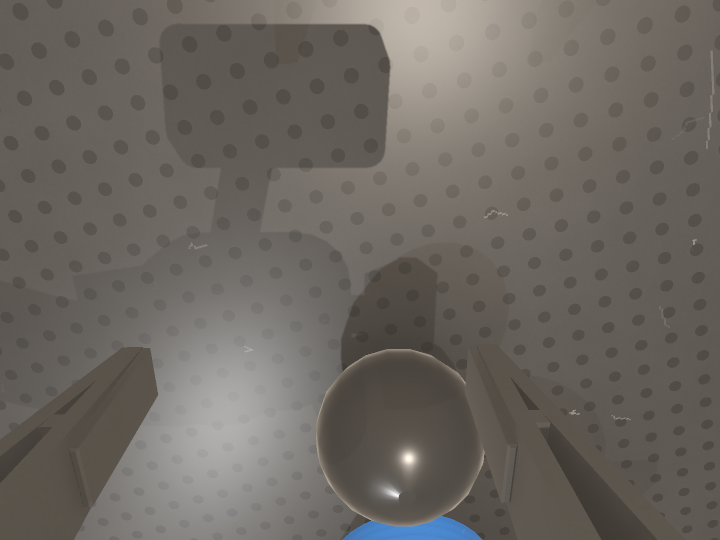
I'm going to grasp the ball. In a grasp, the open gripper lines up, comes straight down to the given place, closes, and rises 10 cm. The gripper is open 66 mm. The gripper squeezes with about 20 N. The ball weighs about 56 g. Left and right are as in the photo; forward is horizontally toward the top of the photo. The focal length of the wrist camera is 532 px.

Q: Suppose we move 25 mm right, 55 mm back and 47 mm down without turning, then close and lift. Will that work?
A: Yes

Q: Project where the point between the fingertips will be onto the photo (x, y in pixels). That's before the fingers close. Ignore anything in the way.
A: (404, 436)

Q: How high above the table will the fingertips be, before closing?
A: 31 mm

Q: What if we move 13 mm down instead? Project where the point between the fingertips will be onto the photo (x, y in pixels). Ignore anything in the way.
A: (315, 340)
